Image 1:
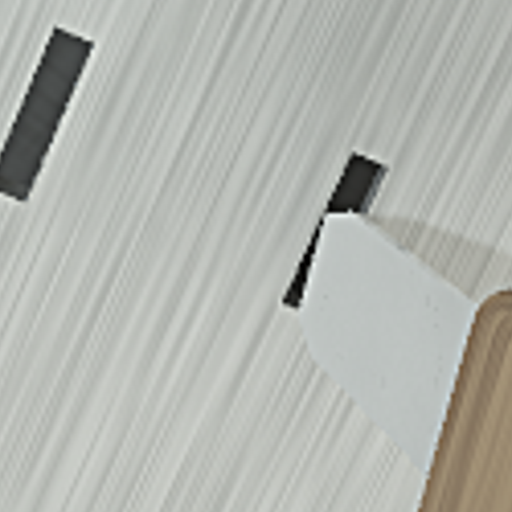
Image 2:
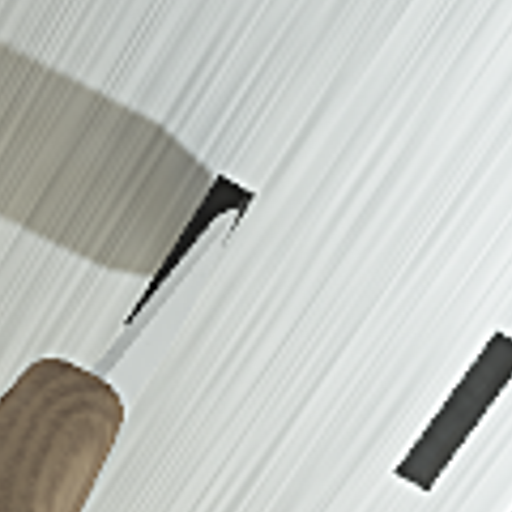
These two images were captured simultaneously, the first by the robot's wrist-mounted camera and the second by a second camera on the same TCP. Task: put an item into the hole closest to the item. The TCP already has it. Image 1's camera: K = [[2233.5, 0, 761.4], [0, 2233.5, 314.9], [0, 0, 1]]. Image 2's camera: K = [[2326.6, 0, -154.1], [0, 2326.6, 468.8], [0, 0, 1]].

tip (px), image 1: (314, 265)
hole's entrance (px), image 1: (334, 235)
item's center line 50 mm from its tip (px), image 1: (484, 419)
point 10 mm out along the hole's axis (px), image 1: (337, 267)
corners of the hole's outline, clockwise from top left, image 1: (352, 151), (389, 167), (318, 317), (281, 303)
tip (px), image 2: (213, 258)
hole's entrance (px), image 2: (189, 260)
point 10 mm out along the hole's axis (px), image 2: (187, 295)
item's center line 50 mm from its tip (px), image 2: (39, 479)
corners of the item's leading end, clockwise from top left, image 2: (233, 208), (239, 211), (193, 306), (188, 303)
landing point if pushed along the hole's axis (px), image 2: (213, 245)
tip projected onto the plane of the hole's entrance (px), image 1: (313, 252)
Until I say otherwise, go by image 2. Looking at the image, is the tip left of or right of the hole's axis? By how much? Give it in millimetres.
right, 2.4 mm
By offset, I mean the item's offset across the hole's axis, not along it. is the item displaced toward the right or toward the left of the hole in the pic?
toward the right
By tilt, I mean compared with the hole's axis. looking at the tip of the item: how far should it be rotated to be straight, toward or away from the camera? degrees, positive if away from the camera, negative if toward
+2.1°
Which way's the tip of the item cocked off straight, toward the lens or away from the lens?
Toward
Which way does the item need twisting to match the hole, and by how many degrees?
Clockwise, 7.4°
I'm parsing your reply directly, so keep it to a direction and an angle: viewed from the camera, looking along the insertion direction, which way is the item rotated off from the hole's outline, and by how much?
counterclockwise 7.4°
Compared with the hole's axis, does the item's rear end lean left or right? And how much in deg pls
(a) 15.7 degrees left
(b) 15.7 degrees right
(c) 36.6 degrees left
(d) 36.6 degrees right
a
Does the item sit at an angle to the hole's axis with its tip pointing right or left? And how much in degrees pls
right, 15.7 degrees
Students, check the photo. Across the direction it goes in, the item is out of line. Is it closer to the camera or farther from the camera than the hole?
Closer
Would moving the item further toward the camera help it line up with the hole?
No
